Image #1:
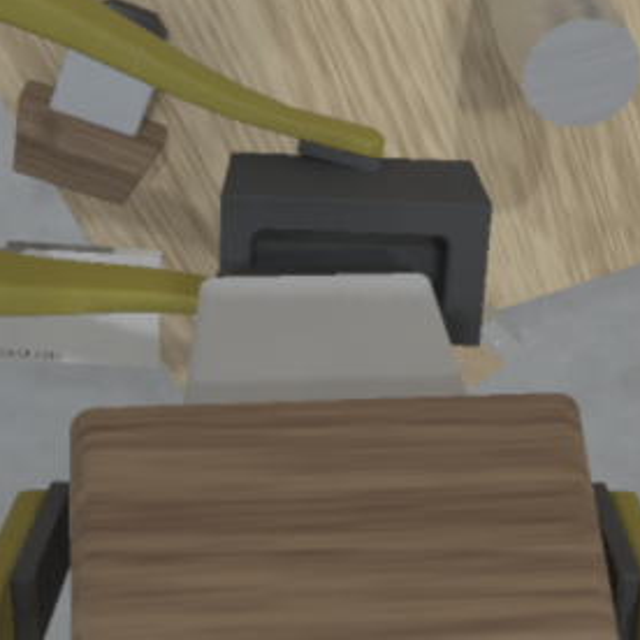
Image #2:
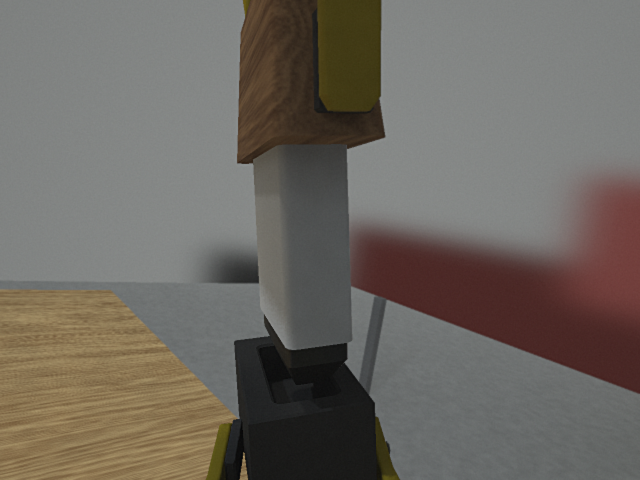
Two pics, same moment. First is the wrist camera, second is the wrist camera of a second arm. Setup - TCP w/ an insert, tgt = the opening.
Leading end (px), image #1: [313, 284]
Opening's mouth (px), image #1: [349, 274]
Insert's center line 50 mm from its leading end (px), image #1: [330, 482]
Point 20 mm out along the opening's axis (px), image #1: [355, 333]
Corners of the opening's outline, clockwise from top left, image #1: [252, 231], [450, 238], [443, 316], [250, 310]
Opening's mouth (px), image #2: [293, 366]
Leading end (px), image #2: [302, 367]
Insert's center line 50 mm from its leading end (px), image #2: [293, 146]
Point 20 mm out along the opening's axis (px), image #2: [289, 286]
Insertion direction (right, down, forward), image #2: [0.04, 0.99, 0.13]
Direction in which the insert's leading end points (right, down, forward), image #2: [0.04, 0.99, 0.09]
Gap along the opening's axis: 2.2 mm
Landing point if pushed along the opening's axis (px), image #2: [302, 376]
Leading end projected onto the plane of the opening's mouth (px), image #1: [312, 278]
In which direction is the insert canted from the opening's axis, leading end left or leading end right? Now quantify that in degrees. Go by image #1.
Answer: Left, 2°
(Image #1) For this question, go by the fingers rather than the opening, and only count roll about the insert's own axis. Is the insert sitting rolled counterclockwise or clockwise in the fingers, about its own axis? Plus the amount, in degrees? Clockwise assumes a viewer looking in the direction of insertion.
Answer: 0°
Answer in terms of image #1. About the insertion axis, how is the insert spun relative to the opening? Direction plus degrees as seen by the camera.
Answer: CCW 2°
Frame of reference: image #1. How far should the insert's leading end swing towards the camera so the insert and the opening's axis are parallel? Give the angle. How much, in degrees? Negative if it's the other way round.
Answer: -1
